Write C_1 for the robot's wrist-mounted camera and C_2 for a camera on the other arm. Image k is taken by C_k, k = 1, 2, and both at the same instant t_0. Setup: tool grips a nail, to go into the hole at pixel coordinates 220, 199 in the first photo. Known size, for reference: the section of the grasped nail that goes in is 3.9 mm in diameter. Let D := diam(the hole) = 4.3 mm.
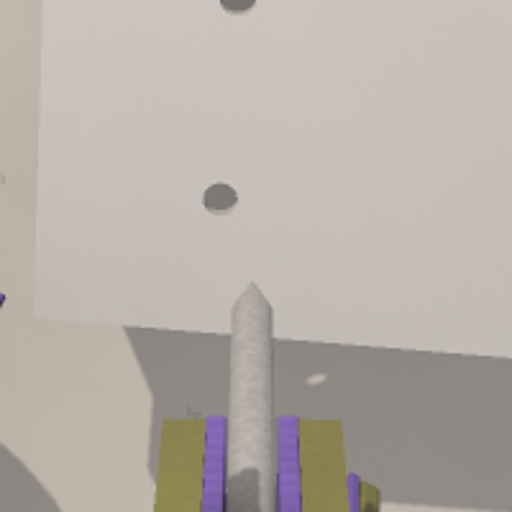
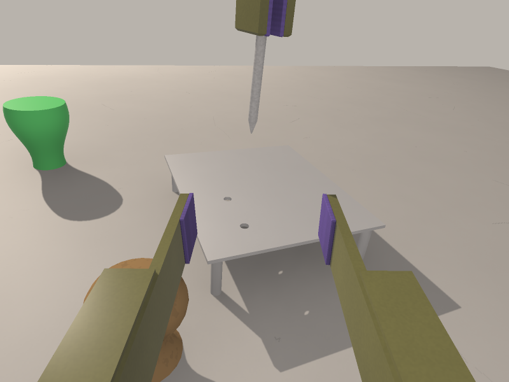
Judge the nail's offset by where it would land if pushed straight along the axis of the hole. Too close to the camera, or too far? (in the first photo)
Too close.
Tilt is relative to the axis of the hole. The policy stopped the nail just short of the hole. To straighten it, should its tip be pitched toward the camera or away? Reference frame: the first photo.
Its tip should be pitched away from the camera.
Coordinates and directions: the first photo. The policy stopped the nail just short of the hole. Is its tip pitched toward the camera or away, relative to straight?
Its tip is pitched toward the camera.
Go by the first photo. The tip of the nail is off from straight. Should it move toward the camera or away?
away
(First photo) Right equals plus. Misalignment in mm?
3.8 mm
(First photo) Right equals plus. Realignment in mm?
-3.8 mm
